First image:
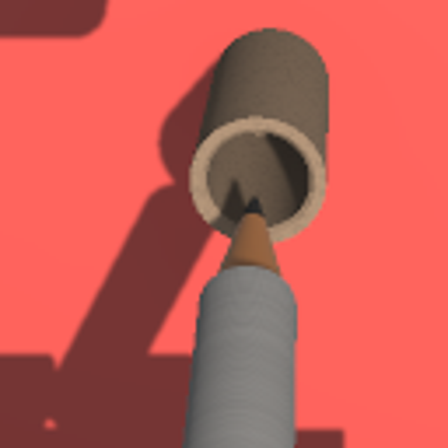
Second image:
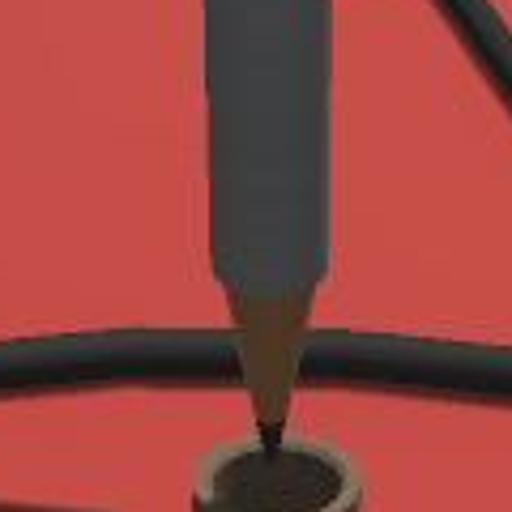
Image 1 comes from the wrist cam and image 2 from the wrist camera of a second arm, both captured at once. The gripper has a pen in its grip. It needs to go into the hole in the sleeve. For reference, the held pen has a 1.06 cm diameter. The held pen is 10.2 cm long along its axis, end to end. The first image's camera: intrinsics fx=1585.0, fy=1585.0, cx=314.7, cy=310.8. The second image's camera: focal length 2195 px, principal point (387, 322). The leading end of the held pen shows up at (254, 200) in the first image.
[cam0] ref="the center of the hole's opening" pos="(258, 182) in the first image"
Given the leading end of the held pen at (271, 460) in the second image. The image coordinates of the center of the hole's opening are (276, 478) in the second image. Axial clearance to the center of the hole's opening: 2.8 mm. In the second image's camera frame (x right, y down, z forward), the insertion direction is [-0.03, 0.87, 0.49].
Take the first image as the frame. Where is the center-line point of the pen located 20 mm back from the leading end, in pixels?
(248, 292)

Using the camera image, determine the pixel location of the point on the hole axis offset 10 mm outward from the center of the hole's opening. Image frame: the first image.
(253, 215)

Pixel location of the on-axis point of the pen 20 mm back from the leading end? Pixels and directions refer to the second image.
(270, 290)

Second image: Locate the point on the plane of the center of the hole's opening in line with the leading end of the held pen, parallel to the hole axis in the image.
(271, 484)

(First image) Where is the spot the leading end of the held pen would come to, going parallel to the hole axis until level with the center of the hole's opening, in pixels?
(255, 191)

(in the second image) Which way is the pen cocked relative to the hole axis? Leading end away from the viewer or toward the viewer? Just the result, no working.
Away

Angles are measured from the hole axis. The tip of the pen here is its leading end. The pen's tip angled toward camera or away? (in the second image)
away

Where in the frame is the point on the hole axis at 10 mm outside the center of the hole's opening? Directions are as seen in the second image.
(277, 389)
